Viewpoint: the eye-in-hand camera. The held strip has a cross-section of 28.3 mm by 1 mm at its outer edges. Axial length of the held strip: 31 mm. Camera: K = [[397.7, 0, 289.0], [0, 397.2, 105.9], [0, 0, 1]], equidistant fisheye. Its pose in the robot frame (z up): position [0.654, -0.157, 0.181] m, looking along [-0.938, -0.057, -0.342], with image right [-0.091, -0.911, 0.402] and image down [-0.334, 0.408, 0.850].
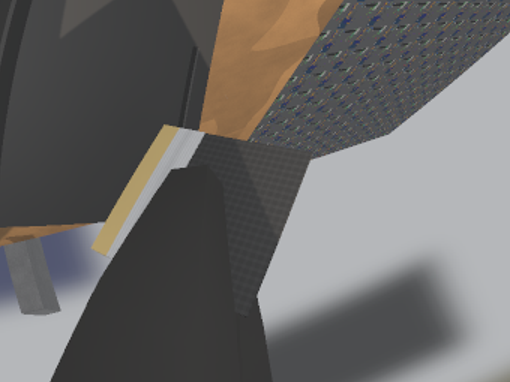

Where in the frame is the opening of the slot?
(184, 111)

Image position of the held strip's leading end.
(129, 184)

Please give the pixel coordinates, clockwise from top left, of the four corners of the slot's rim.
(194, 46), (198, 48), (175, 175), (171, 175)

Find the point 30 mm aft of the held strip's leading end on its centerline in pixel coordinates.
(276, 227)

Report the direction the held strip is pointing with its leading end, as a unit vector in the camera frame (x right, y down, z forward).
[-0.92, -0.12, 0.38]

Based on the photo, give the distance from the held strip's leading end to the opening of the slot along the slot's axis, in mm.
3.6 mm

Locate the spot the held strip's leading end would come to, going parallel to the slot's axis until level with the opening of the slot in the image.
(118, 180)

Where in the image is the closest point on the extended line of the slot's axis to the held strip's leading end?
(196, 113)

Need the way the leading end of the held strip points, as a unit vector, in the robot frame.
[-0.23, 0.77, -0.60]

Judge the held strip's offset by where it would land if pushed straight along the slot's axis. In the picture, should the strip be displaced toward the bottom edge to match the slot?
No

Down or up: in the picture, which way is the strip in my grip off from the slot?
down

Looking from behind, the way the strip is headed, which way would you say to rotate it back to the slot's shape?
Counterclockwise.

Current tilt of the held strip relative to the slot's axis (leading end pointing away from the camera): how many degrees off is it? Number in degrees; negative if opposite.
-5

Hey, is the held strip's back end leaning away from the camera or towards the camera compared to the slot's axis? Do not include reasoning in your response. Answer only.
Away

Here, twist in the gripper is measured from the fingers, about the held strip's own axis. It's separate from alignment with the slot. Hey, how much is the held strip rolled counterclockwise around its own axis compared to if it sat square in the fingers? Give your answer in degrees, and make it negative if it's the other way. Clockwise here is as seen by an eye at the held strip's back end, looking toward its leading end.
0

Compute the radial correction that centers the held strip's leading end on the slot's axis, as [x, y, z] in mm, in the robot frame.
[-10.9, -14.8, -12.4]

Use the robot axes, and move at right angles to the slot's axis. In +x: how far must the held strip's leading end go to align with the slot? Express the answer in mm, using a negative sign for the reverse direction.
-10.9

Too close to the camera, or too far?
Too close.

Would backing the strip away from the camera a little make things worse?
No
